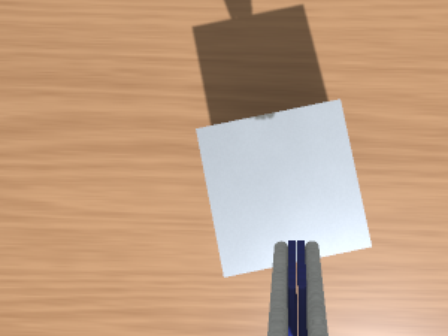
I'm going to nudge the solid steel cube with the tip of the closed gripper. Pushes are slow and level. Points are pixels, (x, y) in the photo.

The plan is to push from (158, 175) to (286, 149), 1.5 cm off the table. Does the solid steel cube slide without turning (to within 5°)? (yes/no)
no
